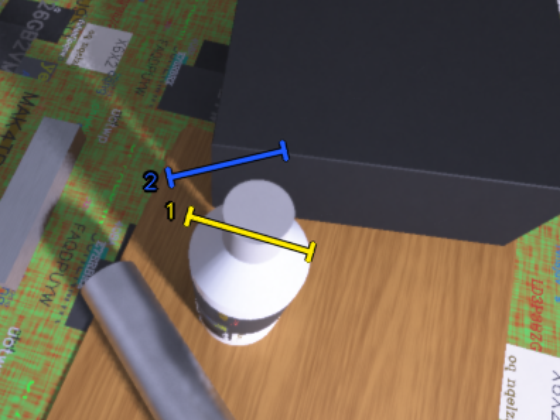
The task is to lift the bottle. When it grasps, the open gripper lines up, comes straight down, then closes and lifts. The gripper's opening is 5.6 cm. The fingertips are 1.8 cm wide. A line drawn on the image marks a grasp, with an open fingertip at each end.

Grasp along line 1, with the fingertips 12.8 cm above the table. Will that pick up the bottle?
Yes.
